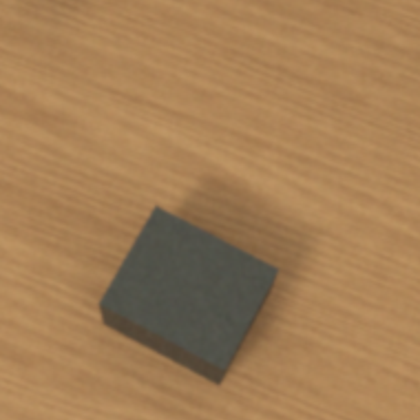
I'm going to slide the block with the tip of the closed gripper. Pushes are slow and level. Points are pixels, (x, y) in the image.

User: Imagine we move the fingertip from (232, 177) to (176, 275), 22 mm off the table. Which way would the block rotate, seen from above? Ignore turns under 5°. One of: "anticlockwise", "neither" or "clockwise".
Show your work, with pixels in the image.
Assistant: In the image, it goes mostly down.
The center of mass is at (188, 297).
The push's line passes left of the center of mass.
Pushing down, left of the center of mass, turns it counterclockwise.
Answer: anticlockwise
